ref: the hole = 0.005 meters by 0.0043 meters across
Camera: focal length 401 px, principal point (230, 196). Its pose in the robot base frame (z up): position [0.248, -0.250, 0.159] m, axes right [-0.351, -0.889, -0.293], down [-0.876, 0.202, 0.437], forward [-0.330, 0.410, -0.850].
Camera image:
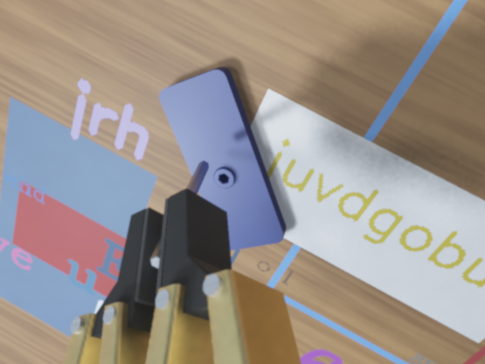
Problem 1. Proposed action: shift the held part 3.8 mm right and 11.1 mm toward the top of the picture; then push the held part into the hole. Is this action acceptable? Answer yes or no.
No. That move goes the wrong way. Swing the held part's tail end 9° left and 2° toward the top of the picture, pivoting on its leading end. Turn it 12° clockwise, as seen from its tail end. Move the held part 3.8 mm right and 11.1 mm toward the bottom of the picture. Then guide it straight in.
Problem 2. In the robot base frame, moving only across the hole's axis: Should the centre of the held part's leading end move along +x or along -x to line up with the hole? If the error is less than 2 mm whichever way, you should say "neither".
-x
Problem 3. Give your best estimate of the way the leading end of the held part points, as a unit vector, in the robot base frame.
[0.09, 0.13, -0.99]
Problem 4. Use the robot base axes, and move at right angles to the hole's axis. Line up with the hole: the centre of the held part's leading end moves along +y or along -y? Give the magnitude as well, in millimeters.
0.5 mm +y
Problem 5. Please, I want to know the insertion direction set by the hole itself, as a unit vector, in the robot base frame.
[0.00, 0.00, -1.00]
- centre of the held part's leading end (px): (204, 165)
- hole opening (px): (223, 178)
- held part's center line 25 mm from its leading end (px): (189, 195)
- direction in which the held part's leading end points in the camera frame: [0.14, -0.49, 0.86]
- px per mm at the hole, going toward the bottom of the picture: 2.1
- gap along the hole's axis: 12.9 mm
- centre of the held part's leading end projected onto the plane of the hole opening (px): (214, 153)
